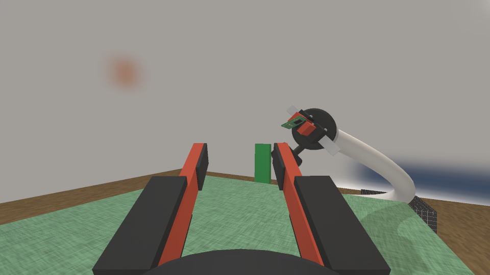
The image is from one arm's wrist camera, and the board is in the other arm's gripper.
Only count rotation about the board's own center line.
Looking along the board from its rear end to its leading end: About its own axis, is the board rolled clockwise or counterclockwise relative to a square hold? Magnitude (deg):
counterclockwise, 19°

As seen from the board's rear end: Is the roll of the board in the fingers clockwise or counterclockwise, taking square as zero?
counterclockwise
